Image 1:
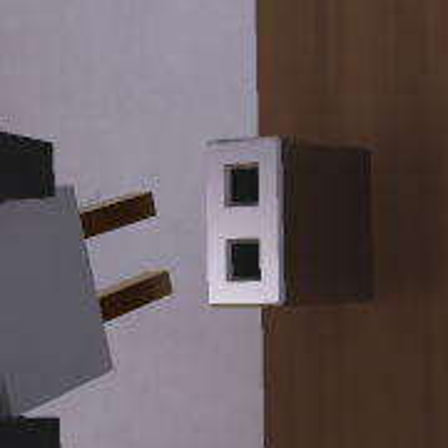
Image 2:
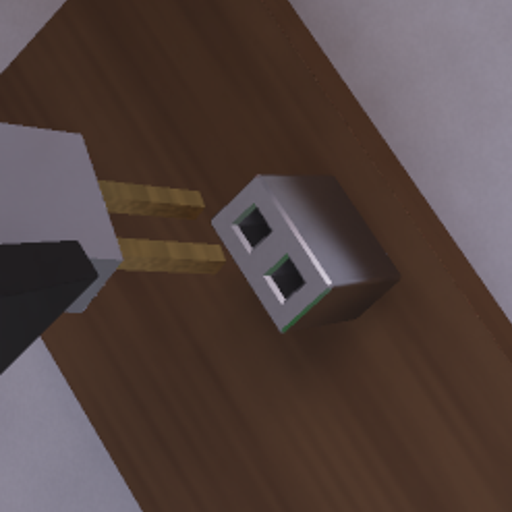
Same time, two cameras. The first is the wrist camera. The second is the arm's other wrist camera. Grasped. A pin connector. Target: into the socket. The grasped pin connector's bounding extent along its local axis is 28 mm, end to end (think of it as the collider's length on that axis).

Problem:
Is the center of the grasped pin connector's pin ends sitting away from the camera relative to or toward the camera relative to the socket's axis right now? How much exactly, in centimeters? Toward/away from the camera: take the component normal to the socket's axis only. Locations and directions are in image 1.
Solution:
0.17 cm away
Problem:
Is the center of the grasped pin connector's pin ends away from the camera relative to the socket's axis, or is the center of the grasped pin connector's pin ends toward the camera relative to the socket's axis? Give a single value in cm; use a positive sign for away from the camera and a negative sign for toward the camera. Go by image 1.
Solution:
+0.17
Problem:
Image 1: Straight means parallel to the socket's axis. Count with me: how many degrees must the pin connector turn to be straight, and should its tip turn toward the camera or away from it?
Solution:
9.7 degrees, toward the camera.
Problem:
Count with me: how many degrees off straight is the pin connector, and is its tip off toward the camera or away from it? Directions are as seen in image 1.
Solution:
9.7 degrees, away from the camera.
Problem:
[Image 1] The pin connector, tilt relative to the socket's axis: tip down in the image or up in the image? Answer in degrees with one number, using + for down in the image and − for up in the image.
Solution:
-14.0
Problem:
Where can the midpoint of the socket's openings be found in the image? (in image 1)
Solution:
(241, 222)
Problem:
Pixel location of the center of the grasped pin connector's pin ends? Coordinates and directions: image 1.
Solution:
(151, 243)
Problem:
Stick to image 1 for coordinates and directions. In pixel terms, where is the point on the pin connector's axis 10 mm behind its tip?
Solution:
(84, 268)
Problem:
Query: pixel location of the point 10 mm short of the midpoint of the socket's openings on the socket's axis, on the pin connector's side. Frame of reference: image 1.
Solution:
(170, 219)
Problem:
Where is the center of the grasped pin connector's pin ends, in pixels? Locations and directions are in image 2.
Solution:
(207, 232)
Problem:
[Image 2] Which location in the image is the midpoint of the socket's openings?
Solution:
(268, 253)
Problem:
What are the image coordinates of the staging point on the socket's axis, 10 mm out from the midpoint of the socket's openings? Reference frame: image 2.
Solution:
(211, 258)
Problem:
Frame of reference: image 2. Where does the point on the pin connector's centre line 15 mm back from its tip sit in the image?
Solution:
(79, 221)
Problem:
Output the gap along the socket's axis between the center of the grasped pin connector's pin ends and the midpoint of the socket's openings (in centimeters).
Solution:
1.06
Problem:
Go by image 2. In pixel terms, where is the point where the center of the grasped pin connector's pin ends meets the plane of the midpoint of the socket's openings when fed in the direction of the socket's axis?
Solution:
(267, 229)
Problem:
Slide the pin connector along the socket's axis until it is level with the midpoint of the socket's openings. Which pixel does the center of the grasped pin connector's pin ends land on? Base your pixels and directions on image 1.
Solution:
(228, 245)
